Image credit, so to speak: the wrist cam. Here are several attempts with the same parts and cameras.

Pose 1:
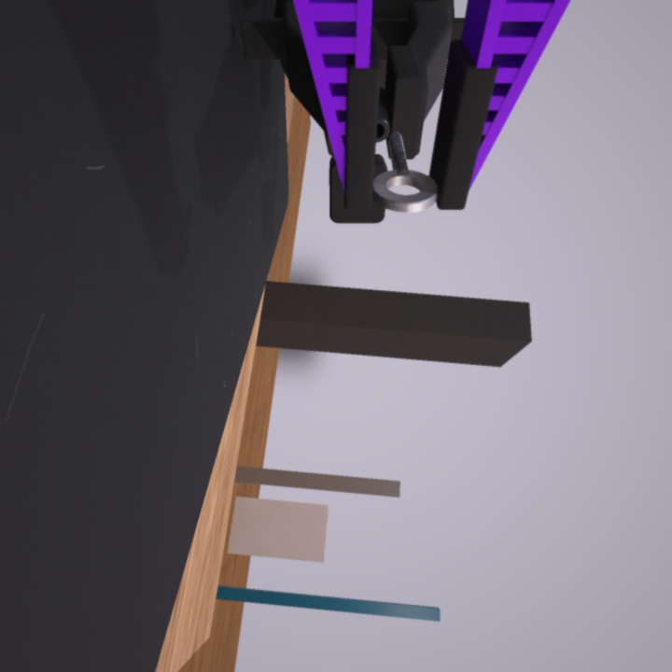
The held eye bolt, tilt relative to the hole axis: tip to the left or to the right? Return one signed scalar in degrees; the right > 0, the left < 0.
0
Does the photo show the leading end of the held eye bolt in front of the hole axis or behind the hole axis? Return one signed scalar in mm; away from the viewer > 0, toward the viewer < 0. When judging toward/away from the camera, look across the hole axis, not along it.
-2.4
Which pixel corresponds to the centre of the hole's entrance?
(377, 130)
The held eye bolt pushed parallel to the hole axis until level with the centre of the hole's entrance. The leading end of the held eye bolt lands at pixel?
(391, 119)
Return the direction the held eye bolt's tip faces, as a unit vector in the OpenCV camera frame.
[0.01, -0.74, 0.67]

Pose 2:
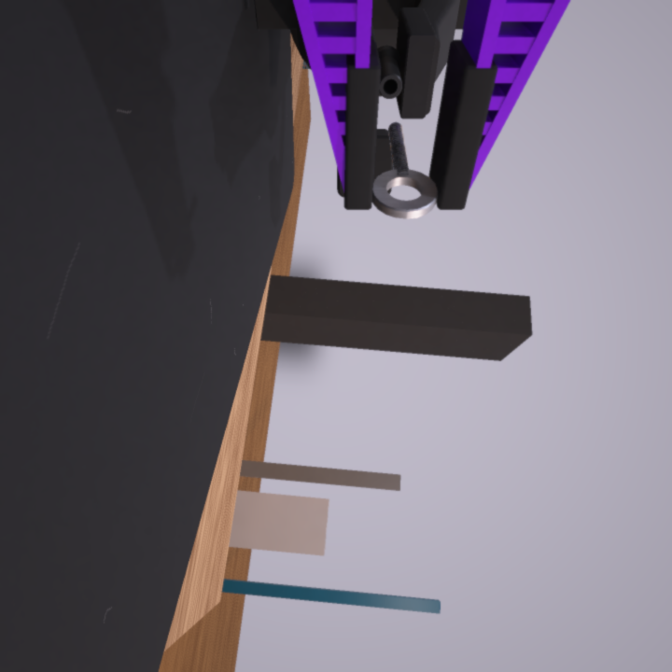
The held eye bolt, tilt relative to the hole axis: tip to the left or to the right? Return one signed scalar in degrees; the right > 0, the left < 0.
+2
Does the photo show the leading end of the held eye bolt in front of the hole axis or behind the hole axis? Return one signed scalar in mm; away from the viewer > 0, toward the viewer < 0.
+0.3
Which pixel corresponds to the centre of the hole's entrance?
(390, 86)
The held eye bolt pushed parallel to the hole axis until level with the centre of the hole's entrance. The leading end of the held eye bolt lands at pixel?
(387, 88)
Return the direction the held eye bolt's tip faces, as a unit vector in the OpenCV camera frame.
[0.00, -0.82, 0.57]

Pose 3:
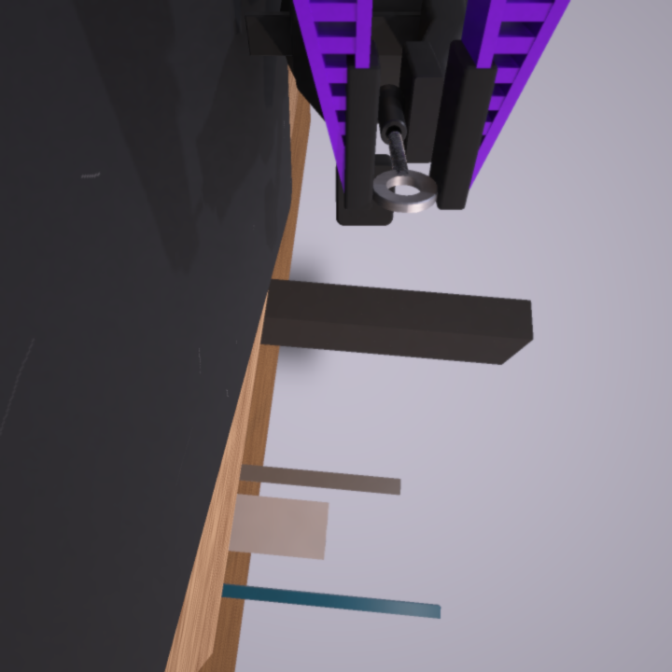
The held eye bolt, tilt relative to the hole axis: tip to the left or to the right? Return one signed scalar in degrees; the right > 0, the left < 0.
0
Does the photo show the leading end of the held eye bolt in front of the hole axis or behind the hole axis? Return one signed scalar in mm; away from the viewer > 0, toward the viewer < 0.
0.0
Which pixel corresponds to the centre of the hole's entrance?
(393, 133)
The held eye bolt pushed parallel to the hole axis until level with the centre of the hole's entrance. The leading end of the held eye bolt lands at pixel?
(393, 133)
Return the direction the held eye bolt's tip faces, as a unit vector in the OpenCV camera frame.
[0.00, -0.75, 0.67]

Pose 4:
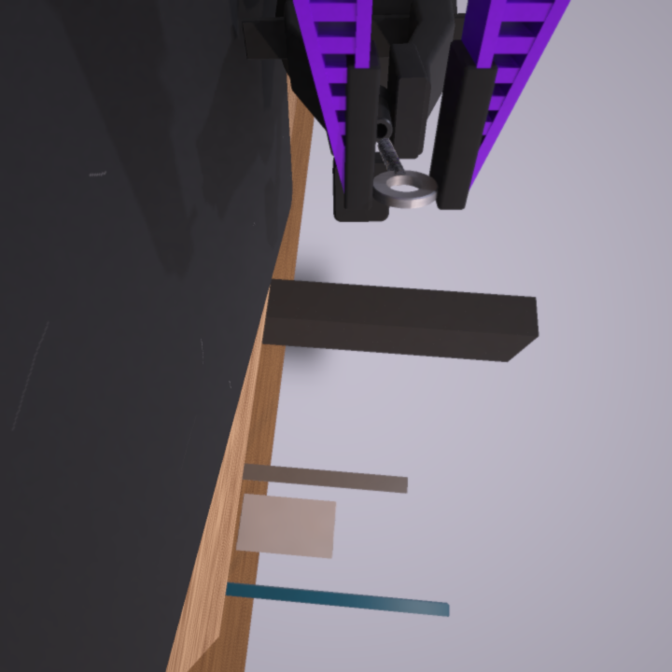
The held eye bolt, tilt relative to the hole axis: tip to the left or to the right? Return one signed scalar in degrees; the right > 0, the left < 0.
-7
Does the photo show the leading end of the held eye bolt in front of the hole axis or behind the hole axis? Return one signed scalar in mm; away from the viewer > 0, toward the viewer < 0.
-1.1
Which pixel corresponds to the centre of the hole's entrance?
(380, 131)
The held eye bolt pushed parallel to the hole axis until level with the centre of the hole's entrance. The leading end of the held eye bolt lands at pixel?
(381, 127)
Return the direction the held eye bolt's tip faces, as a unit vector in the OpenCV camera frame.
[-0.10, -0.68, 0.72]

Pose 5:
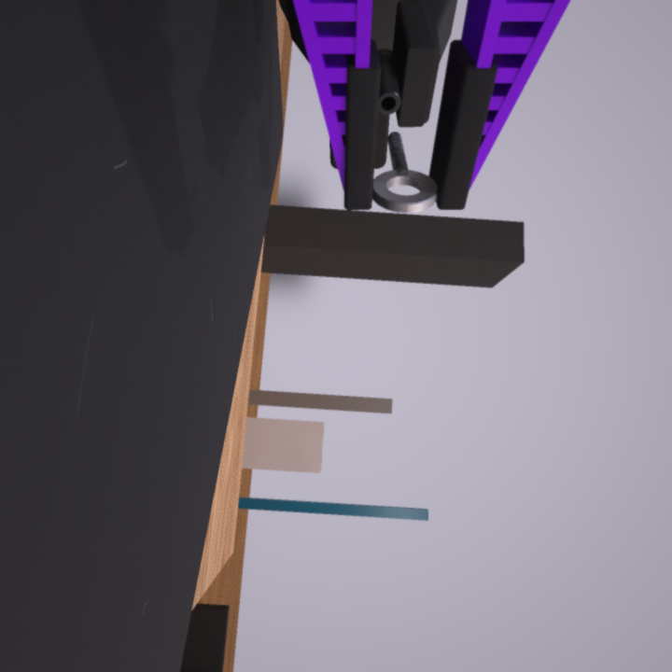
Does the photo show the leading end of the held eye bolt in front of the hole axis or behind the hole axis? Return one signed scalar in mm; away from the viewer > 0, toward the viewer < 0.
-1.3
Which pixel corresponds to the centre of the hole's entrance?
(388, 103)
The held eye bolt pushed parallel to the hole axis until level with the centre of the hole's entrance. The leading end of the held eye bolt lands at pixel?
(388, 99)
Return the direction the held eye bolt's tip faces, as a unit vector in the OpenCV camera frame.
[0.00, -0.75, 0.67]

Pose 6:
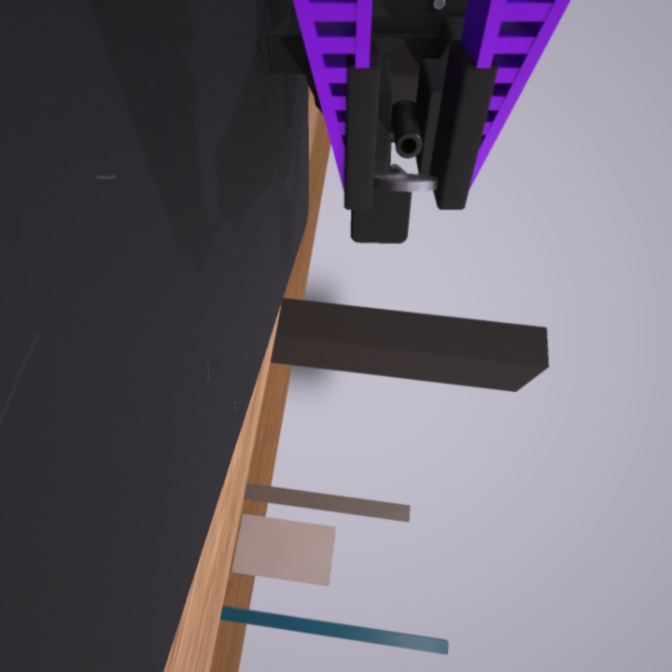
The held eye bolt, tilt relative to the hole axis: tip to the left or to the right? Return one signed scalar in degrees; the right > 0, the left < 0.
-5
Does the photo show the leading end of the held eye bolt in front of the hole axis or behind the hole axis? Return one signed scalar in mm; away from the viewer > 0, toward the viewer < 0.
+6.1
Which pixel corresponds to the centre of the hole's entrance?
(408, 146)
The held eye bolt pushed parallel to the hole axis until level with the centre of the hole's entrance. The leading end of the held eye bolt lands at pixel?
(393, 169)
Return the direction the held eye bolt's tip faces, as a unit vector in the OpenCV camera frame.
[0.03, -0.43, 0.90]

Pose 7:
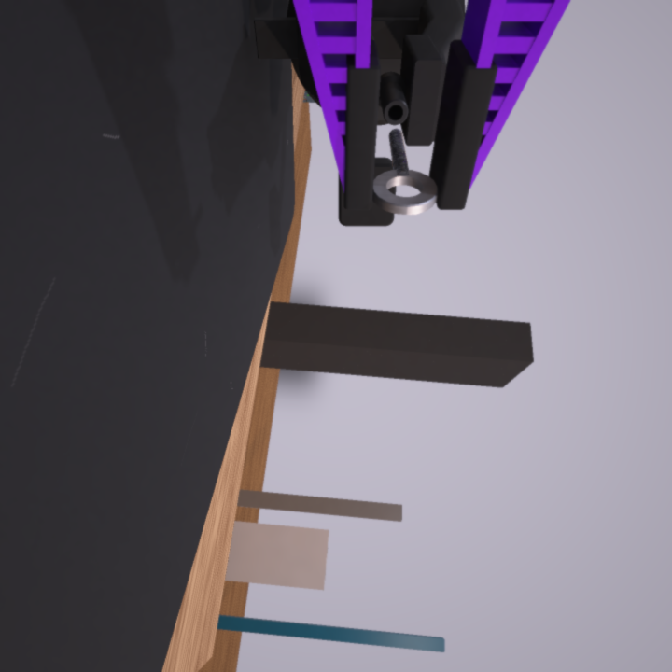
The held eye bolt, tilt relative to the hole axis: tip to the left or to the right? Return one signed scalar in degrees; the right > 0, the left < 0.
+2
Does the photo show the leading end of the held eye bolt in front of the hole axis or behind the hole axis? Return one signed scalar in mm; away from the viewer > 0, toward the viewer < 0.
+0.3
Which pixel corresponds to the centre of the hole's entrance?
(395, 112)
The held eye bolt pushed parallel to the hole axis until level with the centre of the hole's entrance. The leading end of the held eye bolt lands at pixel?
(391, 115)
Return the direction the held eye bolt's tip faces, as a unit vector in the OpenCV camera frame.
[0.01, -0.77, 0.64]
